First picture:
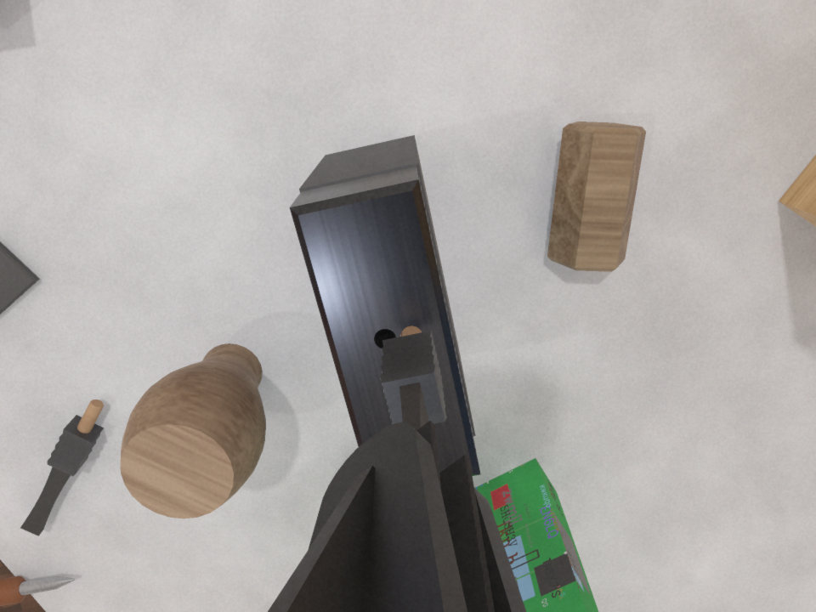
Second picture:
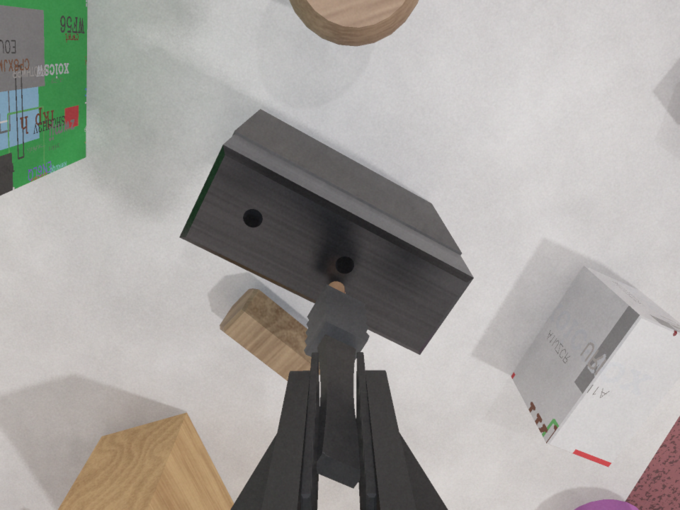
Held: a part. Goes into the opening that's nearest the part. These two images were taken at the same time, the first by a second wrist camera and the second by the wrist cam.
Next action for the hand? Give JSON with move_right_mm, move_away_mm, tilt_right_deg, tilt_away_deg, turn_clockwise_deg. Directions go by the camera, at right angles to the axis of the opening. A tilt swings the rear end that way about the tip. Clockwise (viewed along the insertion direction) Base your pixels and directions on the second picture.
{"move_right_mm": 2.3, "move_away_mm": -5.2, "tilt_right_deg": 0, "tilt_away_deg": 0, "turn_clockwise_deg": 0}
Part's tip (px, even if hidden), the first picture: [411, 335]
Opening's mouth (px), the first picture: [385, 339]
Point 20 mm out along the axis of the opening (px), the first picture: [382, 385]
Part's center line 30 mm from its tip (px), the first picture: [414, 411]
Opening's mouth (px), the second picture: [344, 265]
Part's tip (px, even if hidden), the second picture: [335, 288]
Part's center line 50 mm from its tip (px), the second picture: [337, 424]
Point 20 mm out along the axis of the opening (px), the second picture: [346, 301]
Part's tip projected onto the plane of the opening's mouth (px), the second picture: [335, 285]
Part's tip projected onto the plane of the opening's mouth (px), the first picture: [411, 330]

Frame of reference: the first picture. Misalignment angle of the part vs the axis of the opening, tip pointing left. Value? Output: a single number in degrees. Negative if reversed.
0
